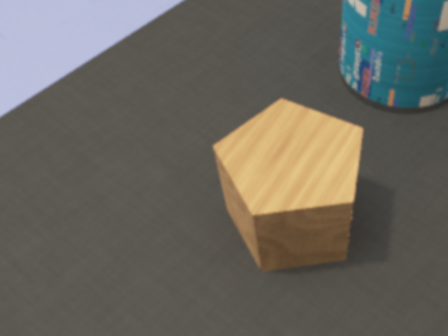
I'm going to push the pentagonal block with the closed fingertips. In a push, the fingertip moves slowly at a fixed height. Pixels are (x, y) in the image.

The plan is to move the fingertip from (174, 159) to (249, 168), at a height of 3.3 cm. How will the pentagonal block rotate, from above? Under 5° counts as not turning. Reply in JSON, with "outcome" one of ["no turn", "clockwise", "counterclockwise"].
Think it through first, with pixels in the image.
In the image, it goes mostly right.
The center of mass is at (294, 189). Projected to the push's height, it's at (293, 173).
The push's line passes through the center of mass.
Pushing right, through the center of mass, slides it with almost no turn.
Answer: {"outcome": "no turn"}
